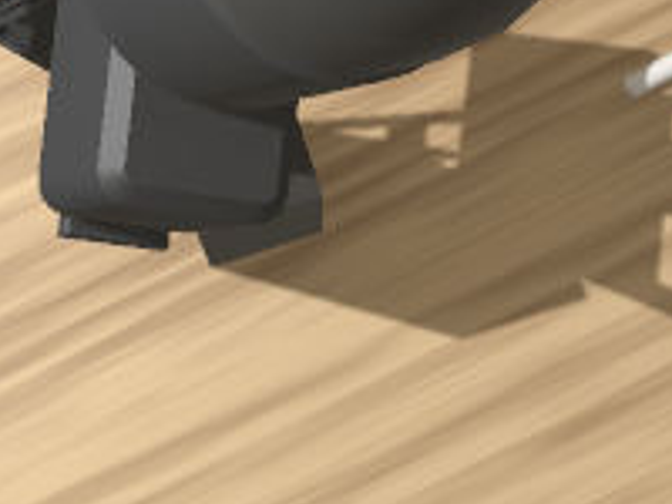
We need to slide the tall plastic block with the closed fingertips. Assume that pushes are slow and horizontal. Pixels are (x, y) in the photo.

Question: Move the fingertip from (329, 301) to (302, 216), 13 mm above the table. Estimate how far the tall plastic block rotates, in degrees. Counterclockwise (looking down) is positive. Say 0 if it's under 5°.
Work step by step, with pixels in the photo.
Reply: In the photo, it goes mostly up.
The center of mass is at (247, 182). Projected to the push's height, it's at (250, 196).
The push's line passes right of the center of mass.
Pushing up, right of the center of mass, turns it counterclockwise.
Answer: 20
